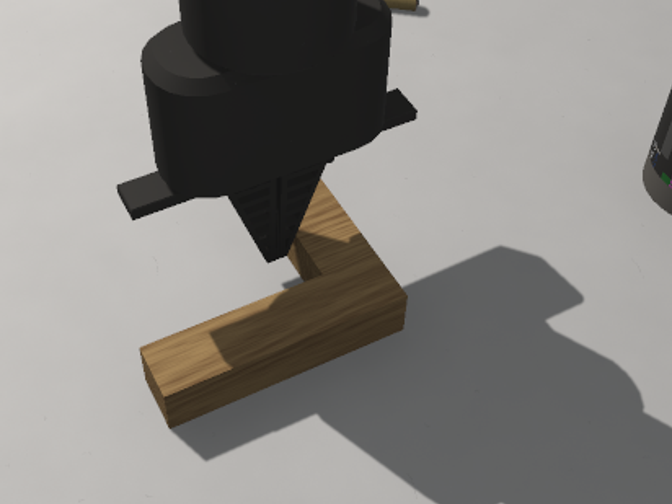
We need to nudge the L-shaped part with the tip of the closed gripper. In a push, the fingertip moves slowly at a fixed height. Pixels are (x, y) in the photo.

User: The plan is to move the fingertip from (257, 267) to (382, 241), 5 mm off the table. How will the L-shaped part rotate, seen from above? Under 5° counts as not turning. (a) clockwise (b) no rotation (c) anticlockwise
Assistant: a
